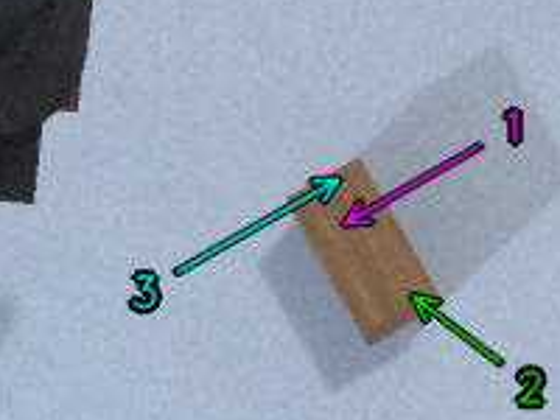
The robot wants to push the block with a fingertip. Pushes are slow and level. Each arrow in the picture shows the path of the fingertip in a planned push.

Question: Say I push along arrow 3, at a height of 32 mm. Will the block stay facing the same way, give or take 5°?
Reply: No
